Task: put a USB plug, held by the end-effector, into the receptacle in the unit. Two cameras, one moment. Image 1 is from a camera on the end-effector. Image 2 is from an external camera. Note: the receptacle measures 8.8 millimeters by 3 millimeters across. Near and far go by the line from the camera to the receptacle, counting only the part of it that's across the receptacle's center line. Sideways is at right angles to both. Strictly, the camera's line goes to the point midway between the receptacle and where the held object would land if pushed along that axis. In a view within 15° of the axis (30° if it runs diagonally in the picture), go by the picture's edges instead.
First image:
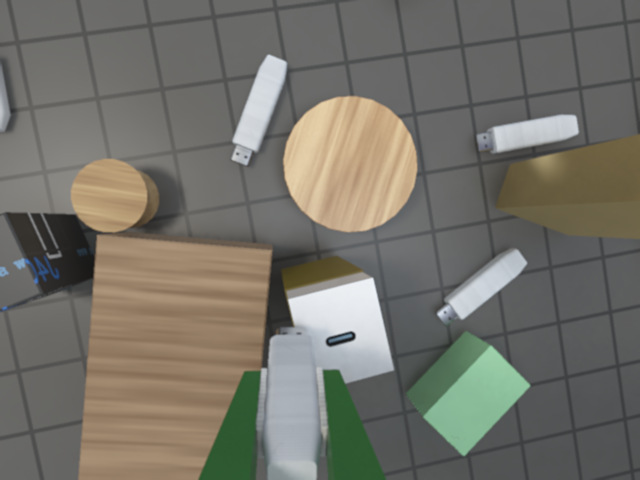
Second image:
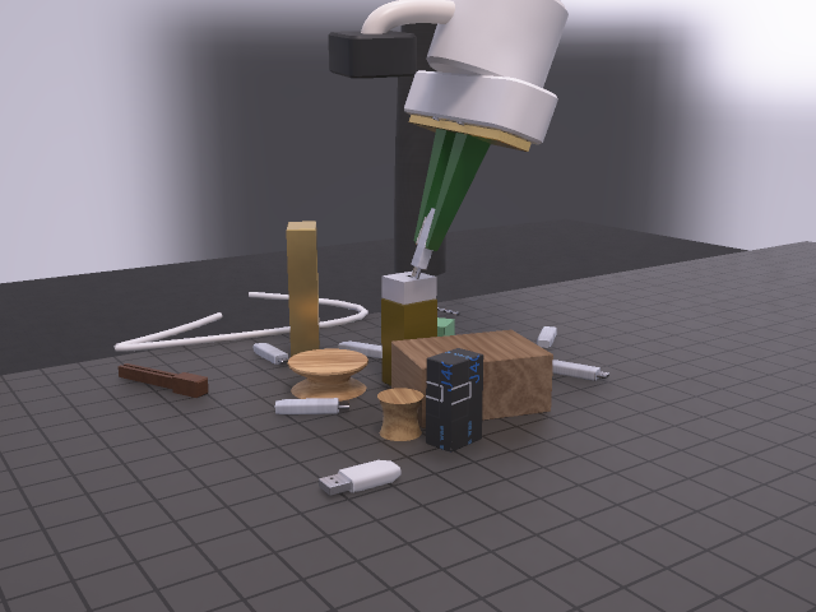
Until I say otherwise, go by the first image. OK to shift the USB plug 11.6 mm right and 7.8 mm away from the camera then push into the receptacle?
Not yet. Tilt the USB plug's tail end 9° right and 18° towards the camera, pivoting on its leading end. Twist it 13° counterclockwise, as seen from its tail end. Then make that move, and slide it straight in.
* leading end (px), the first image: [292, 330]
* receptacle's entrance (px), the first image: [340, 338]
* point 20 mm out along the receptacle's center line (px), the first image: [353, 360]
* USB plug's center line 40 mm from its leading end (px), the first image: [292, 448]
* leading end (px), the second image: [414, 277]
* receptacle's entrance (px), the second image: [410, 276]
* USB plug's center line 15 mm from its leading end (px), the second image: [422, 255]
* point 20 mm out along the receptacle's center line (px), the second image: [410, 246]
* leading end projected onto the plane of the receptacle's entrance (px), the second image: [414, 280]
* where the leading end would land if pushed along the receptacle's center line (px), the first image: [291, 328]
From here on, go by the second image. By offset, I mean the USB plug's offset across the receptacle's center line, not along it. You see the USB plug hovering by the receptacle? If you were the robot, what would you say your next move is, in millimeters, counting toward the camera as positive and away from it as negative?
-13.7 mm
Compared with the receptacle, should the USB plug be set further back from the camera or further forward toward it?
Further back
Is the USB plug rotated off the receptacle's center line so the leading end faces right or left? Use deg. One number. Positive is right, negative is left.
-19
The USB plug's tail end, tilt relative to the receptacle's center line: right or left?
right
